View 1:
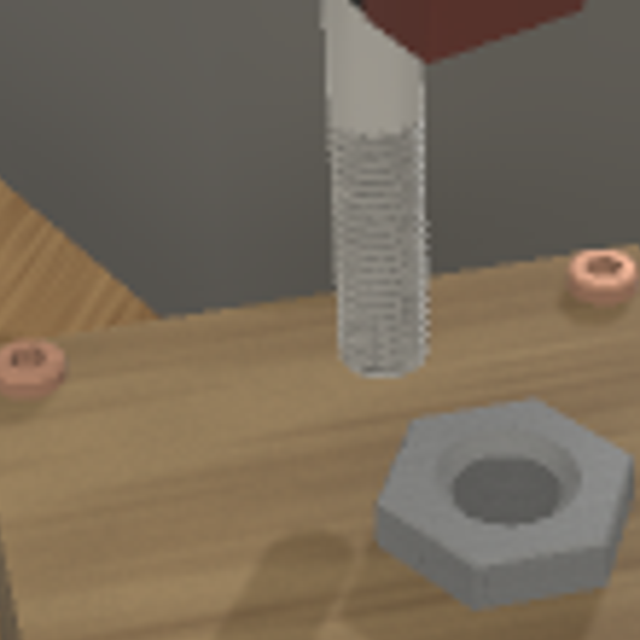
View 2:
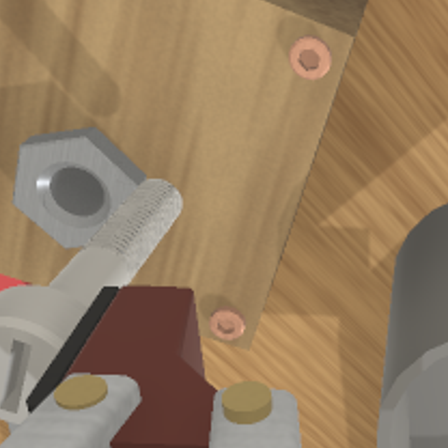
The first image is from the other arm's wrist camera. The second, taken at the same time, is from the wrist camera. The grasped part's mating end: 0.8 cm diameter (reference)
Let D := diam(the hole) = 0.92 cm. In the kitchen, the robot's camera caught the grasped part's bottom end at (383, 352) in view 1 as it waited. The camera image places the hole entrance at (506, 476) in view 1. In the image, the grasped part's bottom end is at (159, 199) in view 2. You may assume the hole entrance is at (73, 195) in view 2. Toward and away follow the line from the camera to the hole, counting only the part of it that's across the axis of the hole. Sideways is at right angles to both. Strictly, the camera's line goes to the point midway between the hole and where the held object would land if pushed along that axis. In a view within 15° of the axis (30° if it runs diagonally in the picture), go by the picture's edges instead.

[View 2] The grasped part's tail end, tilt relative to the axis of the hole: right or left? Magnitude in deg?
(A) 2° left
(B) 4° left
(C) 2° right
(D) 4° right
A
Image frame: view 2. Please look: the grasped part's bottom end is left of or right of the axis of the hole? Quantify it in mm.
Right, 10.8 mm
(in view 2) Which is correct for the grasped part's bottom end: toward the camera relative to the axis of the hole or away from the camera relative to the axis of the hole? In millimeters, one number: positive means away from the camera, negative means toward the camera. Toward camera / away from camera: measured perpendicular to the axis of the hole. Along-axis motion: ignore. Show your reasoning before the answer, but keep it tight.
View 2: tip at (159, 199), hole at (73, 195)
View 1: tip at (383, 352), hole at (506, 476)
Let g be the gap along the axis, d the offset away from view 2's camera, and s the offset to the right in view 2
s ≈ 10.8 mm
In view 2 it looks -8.1 mm out along the axis: 0.56 g + 0.83 d - 0.05 s = -8.1
In view 1 it looks 10.3 mm out along the axis: 0.77 g - 0.04 d + 0.64 s = 10.3
Solving: g = 3.8 mm, d = -11.7 mm
Answer: -11.7
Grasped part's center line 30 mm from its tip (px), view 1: (374, 60)
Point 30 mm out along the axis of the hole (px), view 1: (513, 175)
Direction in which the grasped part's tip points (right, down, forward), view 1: [0.05, 0.82, 0.57]
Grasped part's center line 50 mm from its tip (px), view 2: (18, 373)
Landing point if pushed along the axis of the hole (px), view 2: (166, 190)
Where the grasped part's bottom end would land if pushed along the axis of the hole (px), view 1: (383, 386)
